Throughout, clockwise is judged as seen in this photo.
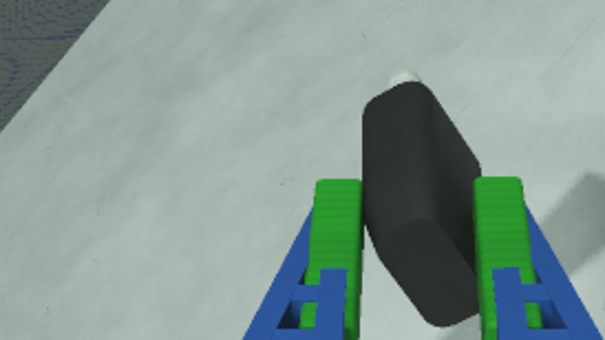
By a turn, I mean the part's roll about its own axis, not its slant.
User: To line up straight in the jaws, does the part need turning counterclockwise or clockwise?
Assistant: Clockwise
